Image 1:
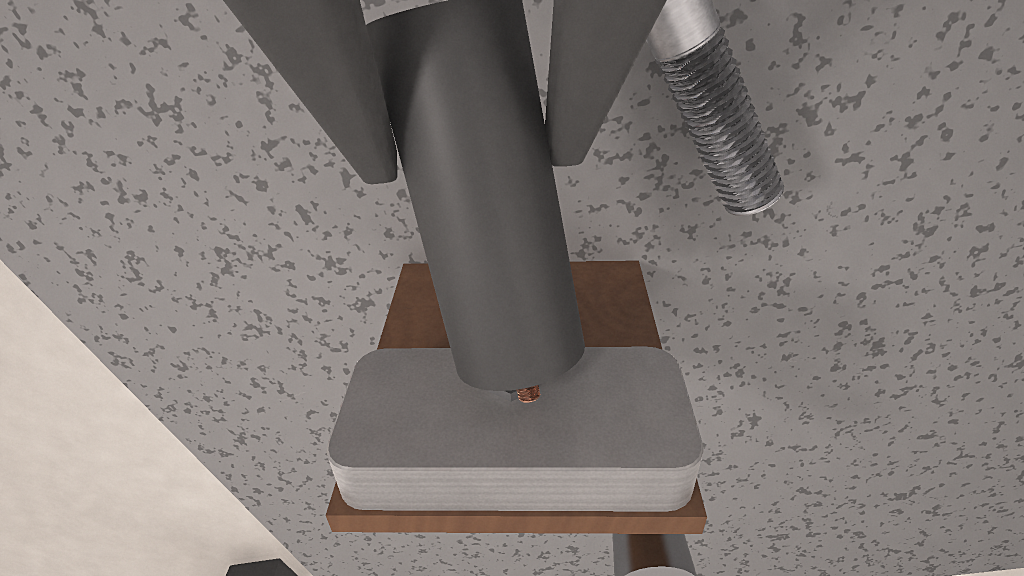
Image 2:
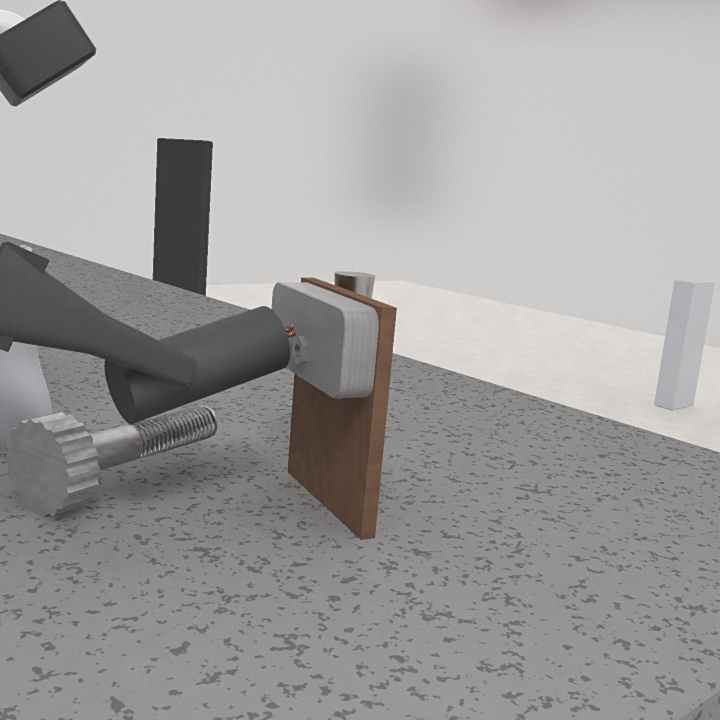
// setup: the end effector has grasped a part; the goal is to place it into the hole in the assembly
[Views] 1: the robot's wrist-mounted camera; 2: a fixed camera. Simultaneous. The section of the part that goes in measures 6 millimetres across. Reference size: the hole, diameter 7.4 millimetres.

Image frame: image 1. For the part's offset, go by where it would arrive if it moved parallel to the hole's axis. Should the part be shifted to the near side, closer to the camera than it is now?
No
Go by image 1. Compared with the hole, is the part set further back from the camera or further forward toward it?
Further forward
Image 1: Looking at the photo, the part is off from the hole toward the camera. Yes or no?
Yes
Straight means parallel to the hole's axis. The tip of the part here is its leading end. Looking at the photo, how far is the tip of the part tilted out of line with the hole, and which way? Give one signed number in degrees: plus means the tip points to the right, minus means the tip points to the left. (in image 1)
10°
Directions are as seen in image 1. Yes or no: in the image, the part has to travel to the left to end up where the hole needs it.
Yes
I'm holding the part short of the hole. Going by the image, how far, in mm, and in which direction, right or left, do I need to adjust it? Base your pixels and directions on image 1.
4.7 mm, left
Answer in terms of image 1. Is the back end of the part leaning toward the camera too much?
No
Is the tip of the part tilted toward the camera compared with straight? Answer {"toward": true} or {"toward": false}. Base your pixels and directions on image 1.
{"toward": true}
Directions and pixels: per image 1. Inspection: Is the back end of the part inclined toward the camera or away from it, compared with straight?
The back end is inclined 15° away from the camera.
